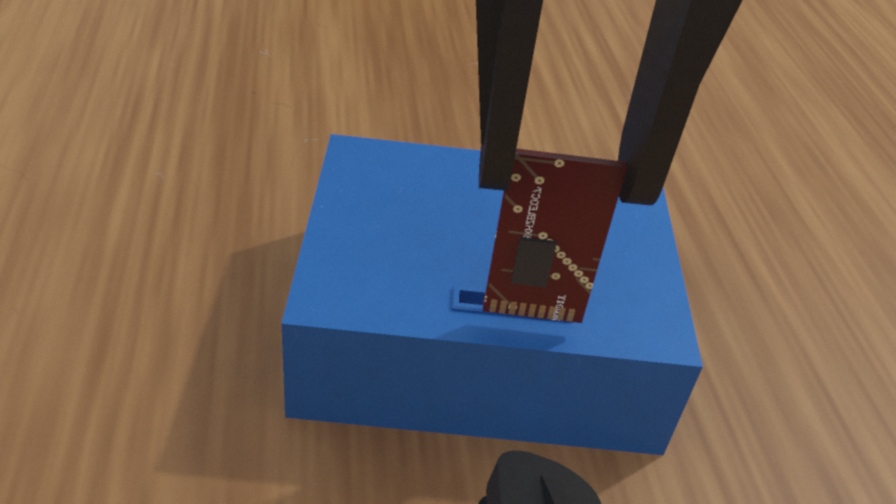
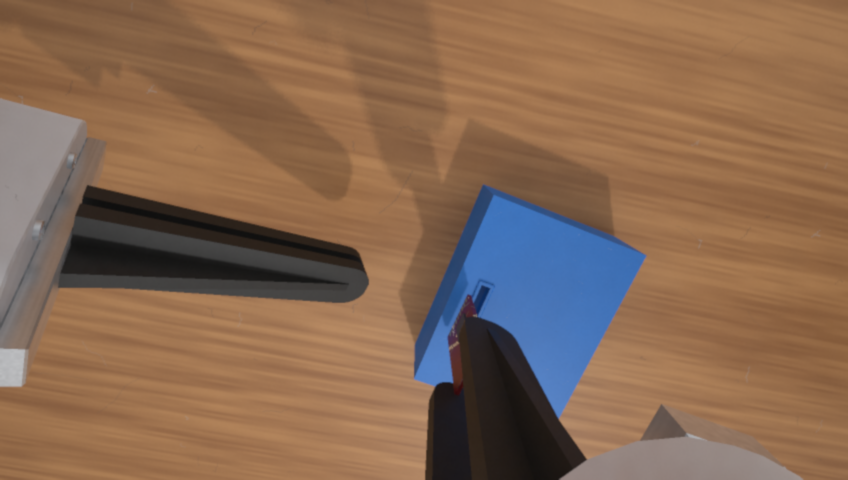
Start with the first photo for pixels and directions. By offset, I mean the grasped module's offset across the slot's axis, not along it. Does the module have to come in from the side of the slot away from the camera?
No

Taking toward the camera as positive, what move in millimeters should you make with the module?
-5.2 mm

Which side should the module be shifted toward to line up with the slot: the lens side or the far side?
the far side

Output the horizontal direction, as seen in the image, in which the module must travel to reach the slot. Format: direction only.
left

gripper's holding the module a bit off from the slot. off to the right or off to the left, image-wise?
to the right
